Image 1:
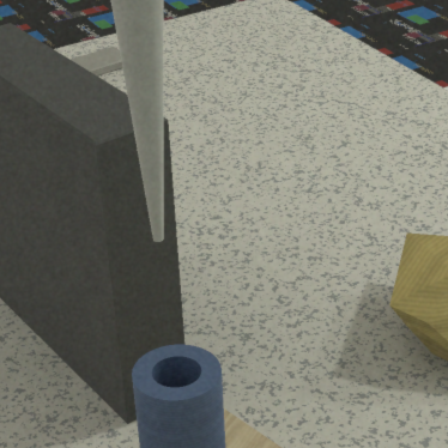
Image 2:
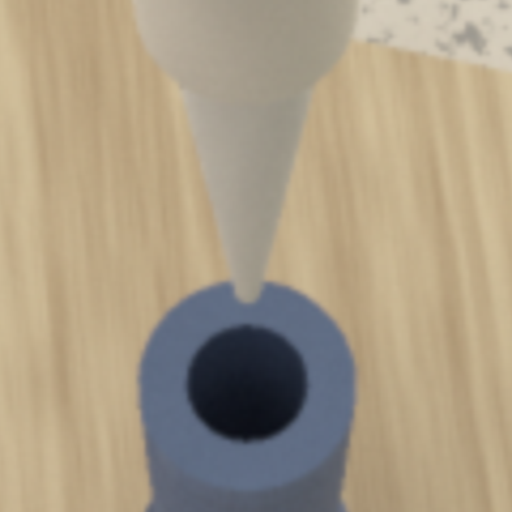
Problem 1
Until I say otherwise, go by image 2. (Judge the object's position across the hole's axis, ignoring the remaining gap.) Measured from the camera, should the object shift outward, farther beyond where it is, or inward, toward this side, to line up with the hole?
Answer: Outward
